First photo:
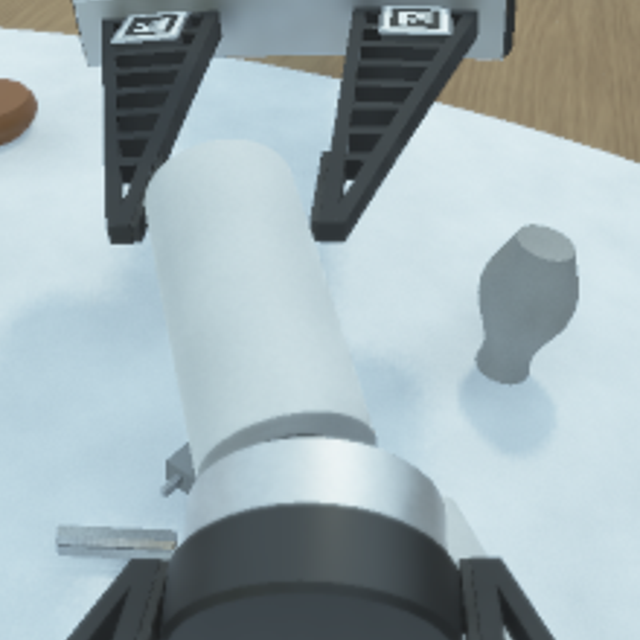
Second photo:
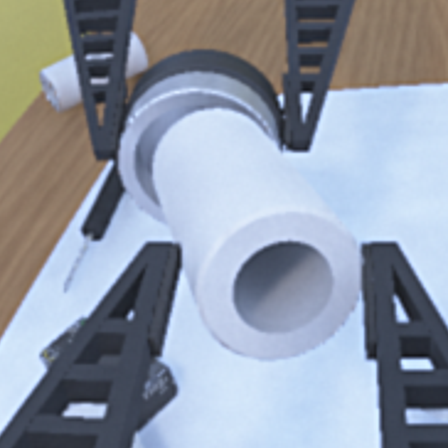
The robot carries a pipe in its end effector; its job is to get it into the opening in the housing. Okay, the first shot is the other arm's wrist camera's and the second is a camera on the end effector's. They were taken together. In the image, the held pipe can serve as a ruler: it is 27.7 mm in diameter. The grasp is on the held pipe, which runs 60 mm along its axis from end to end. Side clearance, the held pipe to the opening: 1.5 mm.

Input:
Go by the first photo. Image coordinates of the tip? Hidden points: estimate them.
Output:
(287, 464)
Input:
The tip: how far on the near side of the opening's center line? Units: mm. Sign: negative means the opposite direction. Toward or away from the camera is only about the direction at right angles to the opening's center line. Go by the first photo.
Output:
2.5
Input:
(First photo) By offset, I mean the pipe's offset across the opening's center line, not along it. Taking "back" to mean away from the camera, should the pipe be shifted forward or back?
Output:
back
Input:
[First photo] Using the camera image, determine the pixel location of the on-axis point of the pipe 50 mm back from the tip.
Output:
(228, 229)
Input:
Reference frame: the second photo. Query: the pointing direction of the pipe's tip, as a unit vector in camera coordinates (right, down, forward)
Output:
[-0.24, -0.45, 0.86]
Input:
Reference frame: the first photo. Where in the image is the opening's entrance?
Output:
(315, 517)
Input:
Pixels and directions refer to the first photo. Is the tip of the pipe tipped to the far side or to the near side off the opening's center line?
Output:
far side
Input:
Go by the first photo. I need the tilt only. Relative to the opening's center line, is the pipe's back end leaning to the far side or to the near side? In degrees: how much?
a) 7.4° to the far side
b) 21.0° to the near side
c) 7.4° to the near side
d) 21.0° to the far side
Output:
c
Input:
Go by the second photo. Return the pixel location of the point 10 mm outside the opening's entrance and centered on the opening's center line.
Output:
(194, 185)
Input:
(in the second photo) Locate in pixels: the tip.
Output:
(213, 168)
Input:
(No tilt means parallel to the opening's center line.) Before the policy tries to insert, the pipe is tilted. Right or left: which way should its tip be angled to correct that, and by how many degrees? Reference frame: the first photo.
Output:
Left, 15.1 degrees
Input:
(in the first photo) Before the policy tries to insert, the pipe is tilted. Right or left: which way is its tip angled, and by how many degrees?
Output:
Right, 15.1 degrees
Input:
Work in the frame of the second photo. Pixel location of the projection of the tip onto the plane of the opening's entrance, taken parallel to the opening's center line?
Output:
(215, 152)
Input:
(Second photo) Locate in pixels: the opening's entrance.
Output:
(198, 164)
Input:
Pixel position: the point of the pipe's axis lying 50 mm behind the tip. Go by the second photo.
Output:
(268, 262)
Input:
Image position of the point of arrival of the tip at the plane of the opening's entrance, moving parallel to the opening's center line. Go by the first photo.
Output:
(285, 505)
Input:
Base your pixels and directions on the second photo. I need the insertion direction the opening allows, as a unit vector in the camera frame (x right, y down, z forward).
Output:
[0.00, -0.60, 0.80]
